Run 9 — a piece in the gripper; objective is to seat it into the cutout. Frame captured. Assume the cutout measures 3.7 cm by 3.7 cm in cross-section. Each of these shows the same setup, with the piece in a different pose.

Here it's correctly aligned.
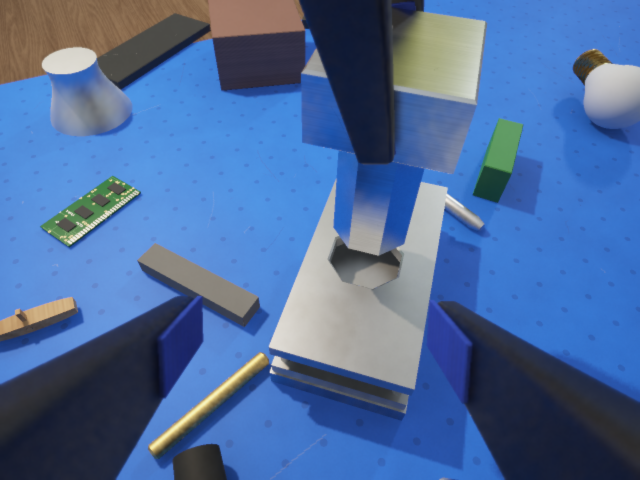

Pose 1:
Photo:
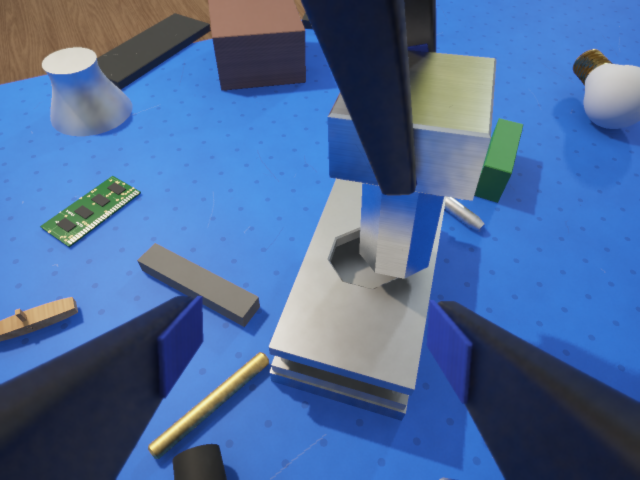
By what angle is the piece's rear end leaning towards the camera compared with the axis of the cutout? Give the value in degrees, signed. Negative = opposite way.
-2

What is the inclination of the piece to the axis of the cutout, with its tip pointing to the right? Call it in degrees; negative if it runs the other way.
4

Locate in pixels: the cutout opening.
(366, 256)

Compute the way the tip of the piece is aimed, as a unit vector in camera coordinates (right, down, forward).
[0.04, 0.67, 0.74]

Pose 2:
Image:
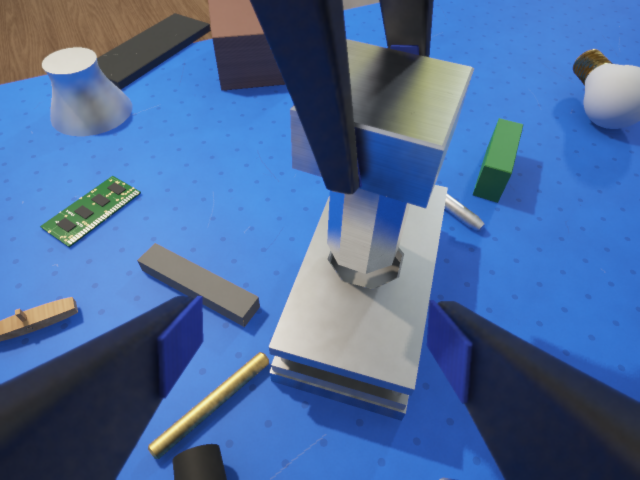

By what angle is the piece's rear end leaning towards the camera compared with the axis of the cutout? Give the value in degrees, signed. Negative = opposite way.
0

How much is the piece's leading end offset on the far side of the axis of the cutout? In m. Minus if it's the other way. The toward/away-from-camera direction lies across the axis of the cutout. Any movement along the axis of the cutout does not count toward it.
0.000

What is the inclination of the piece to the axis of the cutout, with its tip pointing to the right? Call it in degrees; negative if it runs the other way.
0

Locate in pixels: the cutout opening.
(366, 256)

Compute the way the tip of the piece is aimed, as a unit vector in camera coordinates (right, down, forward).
[-0.02, 0.63, 0.78]

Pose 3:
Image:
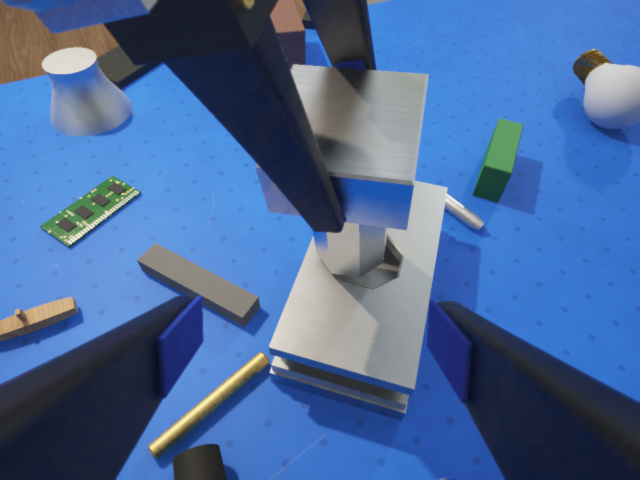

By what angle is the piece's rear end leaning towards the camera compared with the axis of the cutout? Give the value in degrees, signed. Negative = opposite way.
9

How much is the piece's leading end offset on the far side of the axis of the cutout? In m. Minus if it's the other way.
0.001

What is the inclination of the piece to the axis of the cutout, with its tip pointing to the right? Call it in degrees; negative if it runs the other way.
4

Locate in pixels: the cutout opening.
(366, 256)

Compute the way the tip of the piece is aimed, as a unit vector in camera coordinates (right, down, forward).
[0.08, 0.52, 0.85]

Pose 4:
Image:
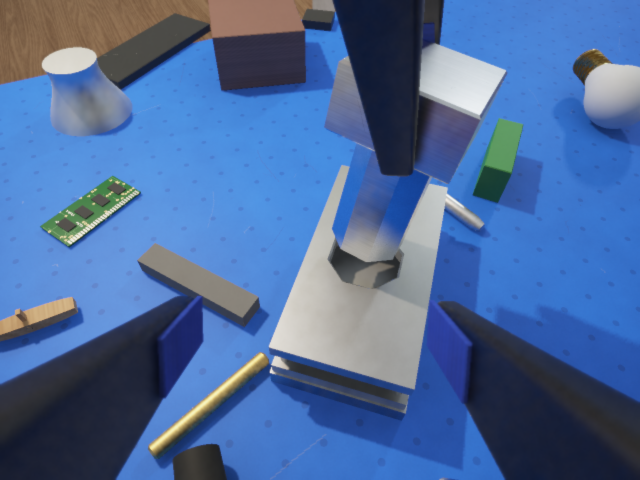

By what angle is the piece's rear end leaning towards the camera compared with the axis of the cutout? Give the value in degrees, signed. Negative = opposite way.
-8

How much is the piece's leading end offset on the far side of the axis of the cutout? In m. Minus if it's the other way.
0.004

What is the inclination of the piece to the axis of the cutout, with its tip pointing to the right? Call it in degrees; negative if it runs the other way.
-8

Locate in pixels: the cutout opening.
(366, 256)

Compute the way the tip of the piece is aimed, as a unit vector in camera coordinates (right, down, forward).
[-0.19, 0.70, 0.68]

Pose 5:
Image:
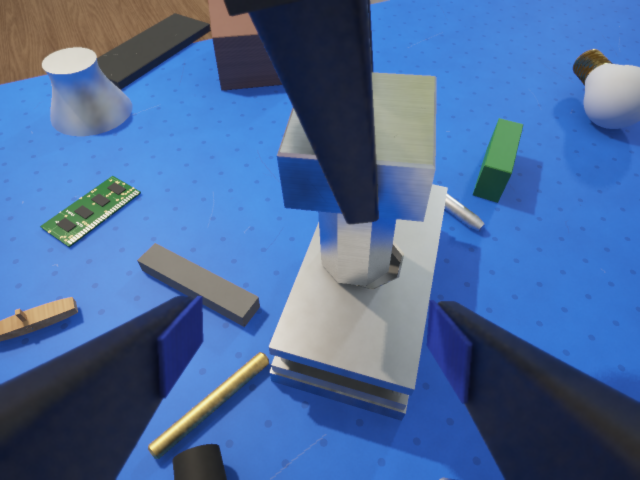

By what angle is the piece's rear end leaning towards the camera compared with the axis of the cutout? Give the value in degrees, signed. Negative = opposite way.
2

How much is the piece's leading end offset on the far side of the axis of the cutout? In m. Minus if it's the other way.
-0.003

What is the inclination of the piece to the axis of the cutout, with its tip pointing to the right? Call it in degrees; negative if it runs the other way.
3

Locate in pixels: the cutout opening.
(366, 256)

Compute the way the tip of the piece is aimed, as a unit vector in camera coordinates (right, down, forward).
[0.04, 0.61, 0.79]

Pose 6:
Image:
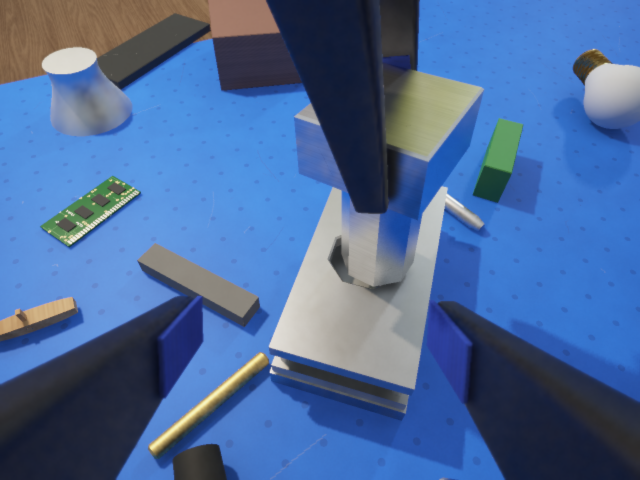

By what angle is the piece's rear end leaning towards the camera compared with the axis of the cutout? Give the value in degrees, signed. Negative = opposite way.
-3

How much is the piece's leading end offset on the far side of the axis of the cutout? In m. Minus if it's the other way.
-0.002

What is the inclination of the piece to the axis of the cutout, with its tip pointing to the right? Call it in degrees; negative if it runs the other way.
4

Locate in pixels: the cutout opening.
(366, 256)

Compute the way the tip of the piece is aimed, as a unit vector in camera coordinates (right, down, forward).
[0.03, 0.68, 0.73]

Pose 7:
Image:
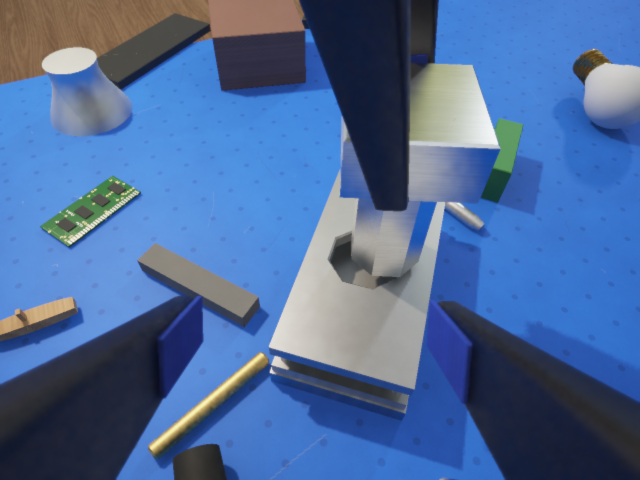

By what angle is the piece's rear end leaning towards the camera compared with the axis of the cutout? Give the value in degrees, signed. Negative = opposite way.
0

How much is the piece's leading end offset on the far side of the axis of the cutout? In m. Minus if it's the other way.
0.004

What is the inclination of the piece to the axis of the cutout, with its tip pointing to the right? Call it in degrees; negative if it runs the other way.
0

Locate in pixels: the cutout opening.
(366, 256)

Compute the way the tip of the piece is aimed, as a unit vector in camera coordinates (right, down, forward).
[-0.02, 0.63, 0.77]
